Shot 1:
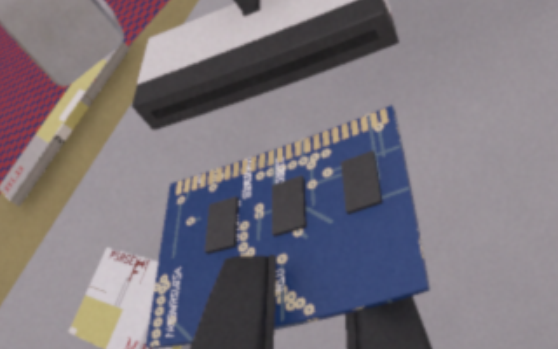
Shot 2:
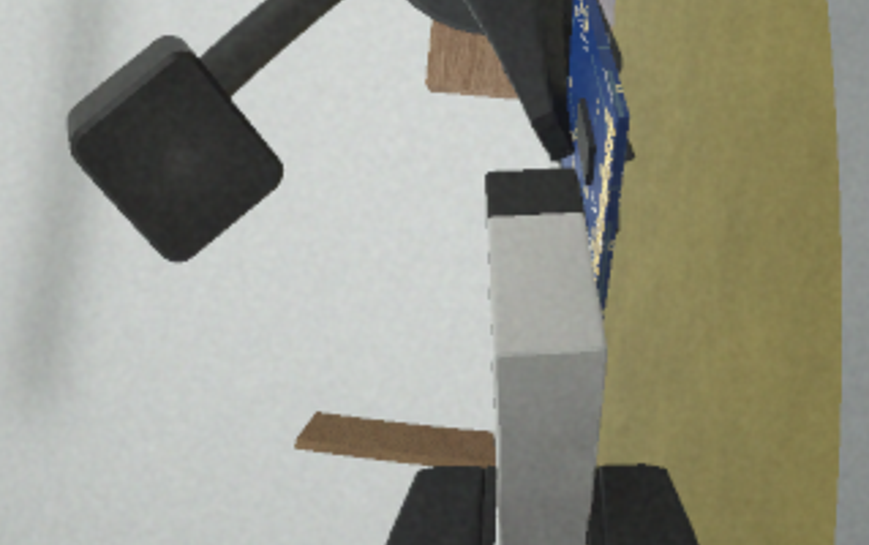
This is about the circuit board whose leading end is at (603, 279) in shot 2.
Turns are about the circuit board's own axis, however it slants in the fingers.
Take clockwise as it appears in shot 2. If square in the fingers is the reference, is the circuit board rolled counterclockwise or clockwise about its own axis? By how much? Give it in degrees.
clockwise, 26°
